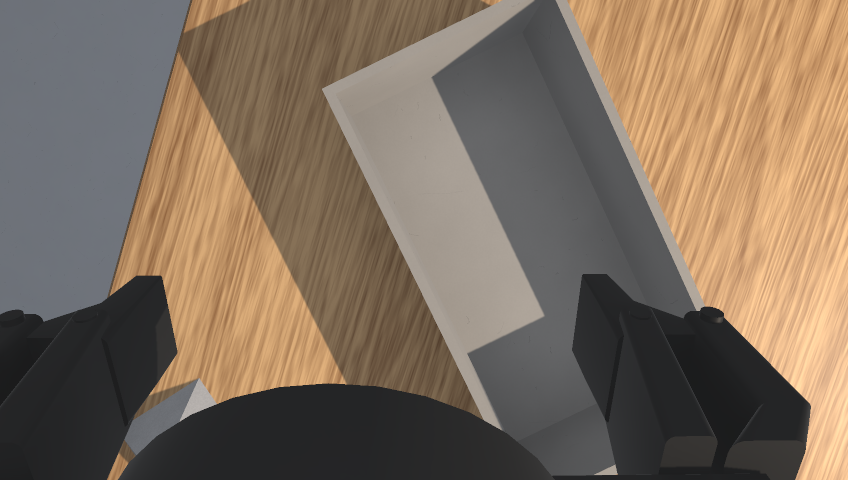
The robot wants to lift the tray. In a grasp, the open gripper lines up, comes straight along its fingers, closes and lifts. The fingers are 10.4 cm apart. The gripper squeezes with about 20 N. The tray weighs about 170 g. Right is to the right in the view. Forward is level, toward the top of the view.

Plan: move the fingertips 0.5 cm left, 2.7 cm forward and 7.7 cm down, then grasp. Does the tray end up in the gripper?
No
